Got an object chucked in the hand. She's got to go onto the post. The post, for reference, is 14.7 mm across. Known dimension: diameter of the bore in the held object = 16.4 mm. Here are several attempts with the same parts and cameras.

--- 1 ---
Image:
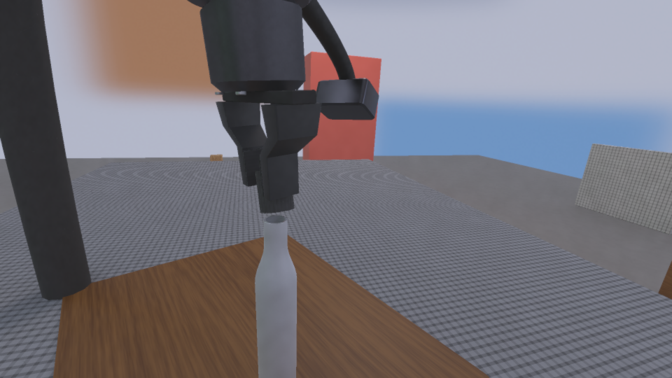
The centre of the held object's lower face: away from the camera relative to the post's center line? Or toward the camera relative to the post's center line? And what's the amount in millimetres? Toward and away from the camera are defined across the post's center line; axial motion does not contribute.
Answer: Away, 1.5 mm
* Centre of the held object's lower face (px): [277, 210]

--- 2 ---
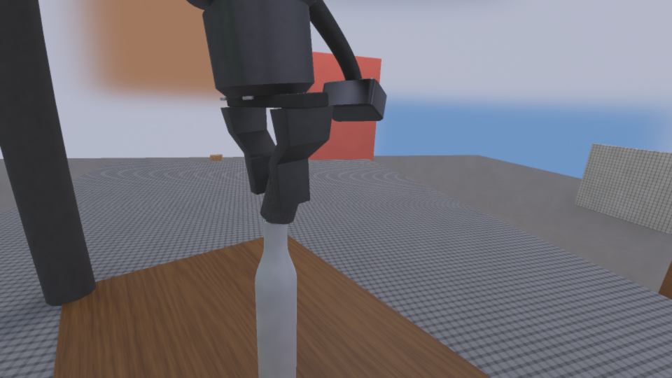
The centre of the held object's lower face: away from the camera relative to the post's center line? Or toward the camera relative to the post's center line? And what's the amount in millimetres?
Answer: Toward, 1.4 mm
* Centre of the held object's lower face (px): [277, 215]

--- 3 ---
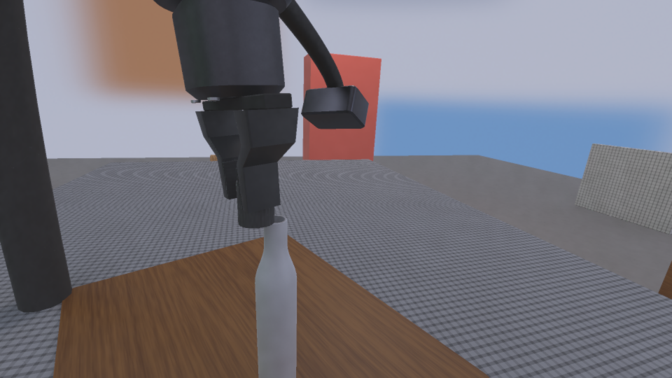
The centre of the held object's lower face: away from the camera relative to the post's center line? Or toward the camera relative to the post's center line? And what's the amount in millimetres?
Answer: Toward, 4.8 mm
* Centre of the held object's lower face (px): [256, 222]

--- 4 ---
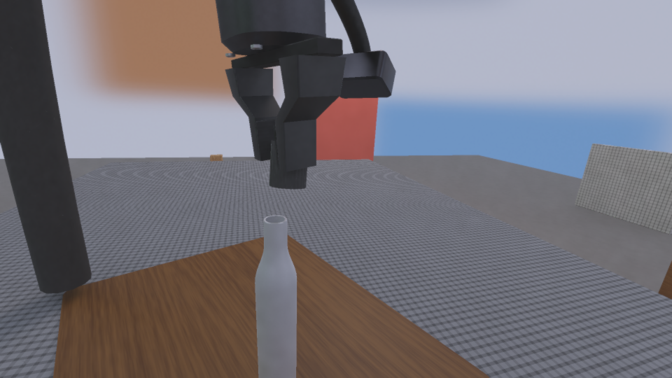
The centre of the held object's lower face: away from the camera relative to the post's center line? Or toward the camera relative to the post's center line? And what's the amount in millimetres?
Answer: Toward, 8.1 mm
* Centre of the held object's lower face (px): [287, 186]

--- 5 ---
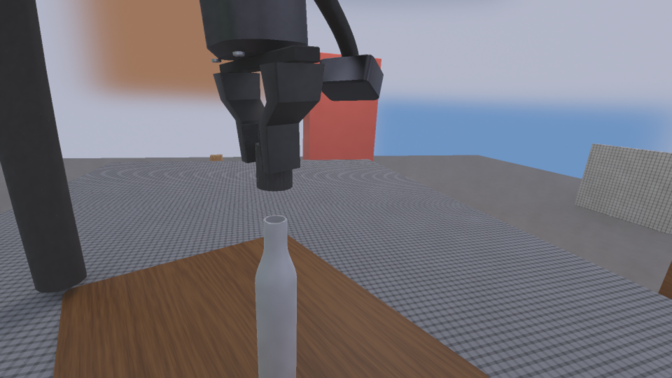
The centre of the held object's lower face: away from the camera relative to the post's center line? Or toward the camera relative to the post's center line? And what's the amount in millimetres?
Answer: 0.0 mm
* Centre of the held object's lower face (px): [274, 186]

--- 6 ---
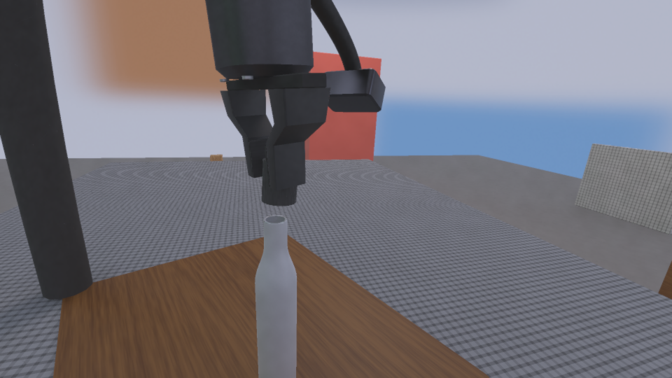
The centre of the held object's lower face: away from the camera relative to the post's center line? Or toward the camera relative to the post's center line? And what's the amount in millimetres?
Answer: Away, 1.2 mm
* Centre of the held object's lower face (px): [279, 200]

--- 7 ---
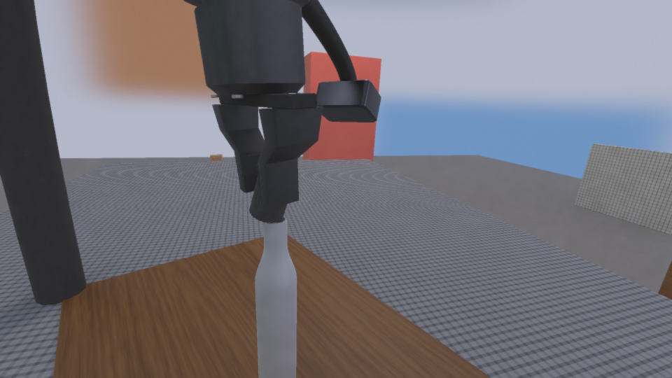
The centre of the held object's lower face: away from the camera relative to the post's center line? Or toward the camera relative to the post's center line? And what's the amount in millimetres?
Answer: Away, 2.1 mm
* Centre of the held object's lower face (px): [266, 212]

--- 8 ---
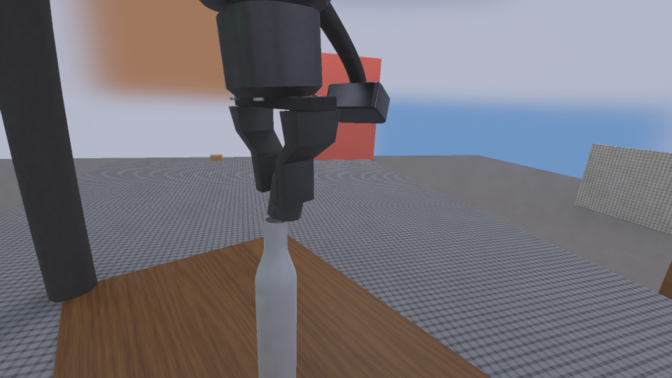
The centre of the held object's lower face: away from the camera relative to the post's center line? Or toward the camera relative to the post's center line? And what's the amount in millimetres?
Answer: Away, 2.5 mm
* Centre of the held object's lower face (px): [284, 213]
